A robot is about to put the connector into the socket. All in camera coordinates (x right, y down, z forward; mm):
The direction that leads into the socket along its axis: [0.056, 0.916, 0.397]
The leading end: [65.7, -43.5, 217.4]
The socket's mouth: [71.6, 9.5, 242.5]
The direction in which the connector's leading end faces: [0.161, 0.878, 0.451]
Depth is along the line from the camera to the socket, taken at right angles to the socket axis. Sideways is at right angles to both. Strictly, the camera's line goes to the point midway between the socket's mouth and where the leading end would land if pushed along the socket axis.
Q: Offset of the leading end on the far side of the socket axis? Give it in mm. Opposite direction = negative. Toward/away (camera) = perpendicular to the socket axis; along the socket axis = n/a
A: -3
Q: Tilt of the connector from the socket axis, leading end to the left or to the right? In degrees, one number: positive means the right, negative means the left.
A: 5
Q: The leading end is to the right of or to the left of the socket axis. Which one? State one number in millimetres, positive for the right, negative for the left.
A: -2
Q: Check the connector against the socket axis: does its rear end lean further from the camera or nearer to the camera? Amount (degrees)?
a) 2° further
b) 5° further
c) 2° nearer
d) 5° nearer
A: d
